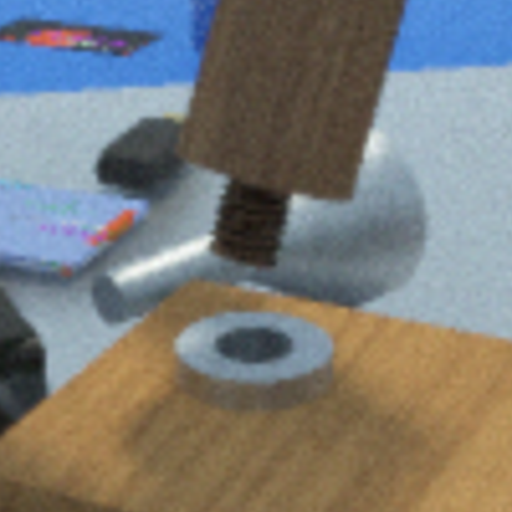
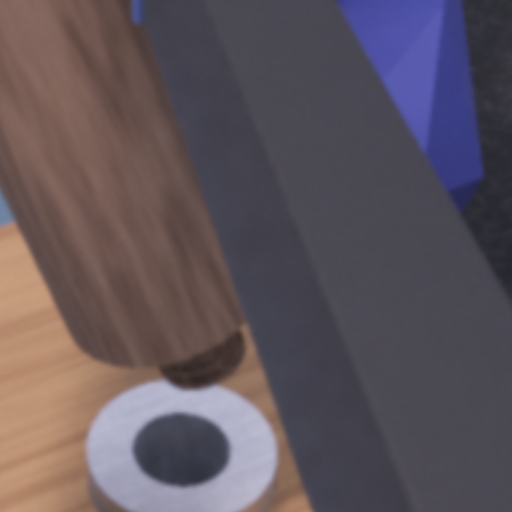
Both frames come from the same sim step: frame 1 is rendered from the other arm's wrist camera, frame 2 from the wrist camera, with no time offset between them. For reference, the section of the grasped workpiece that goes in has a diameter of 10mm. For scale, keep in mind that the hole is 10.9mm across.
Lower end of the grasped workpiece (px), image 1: (240, 257)
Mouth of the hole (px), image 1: (254, 344)
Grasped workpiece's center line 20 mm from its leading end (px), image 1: (281, 109)
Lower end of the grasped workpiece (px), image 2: (204, 358)
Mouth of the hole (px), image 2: (181, 449)
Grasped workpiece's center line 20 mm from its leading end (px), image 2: (141, 221)
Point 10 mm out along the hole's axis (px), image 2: (182, 382)
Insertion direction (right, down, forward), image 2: [0.02, 0.88, 0.48]
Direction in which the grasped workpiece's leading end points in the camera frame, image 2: [0.35, 0.83, 0.44]
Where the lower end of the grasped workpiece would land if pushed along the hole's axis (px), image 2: (202, 448)
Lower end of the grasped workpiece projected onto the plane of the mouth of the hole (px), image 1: (240, 349)

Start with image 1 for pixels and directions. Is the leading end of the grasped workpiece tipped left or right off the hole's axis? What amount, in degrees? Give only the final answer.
15° left

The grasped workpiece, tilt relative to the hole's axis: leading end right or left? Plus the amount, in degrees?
15° left

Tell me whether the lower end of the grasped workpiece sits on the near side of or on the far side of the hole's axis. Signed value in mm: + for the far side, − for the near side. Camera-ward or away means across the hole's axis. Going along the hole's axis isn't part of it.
-1

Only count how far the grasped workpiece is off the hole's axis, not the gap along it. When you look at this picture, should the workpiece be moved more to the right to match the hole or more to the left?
right

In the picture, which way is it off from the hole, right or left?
left

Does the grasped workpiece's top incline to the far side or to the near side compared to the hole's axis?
Far side

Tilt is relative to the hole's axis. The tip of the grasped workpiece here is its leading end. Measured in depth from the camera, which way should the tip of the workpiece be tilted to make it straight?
Away from the camera
